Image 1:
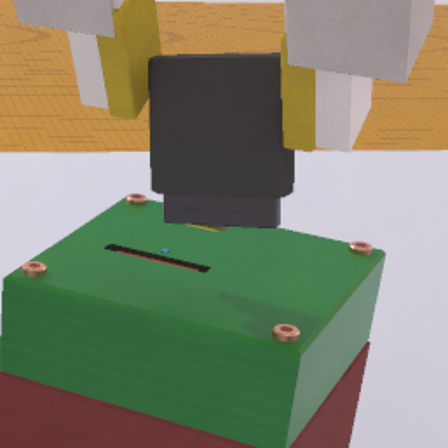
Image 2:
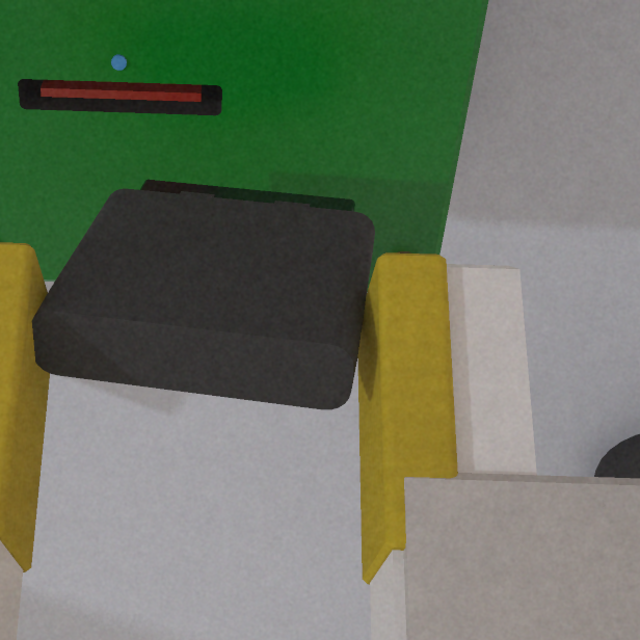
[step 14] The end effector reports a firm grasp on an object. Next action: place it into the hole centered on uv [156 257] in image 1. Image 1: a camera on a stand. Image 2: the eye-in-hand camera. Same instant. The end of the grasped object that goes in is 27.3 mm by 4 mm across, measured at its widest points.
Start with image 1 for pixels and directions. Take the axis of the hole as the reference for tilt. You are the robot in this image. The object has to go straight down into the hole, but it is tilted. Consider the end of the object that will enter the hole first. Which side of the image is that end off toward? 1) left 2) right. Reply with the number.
2
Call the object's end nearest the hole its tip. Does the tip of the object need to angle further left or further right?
Further left
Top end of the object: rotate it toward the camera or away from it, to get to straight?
Toward
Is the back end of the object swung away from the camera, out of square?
Yes
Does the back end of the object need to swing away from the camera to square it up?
No
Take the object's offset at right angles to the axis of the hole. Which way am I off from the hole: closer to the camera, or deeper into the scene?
Closer to the camera.
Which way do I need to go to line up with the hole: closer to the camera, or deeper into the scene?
Deeper into the scene.
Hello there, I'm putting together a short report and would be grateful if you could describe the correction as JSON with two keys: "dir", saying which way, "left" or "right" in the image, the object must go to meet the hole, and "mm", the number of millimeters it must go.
{"dir": "left", "mm": 14.2}
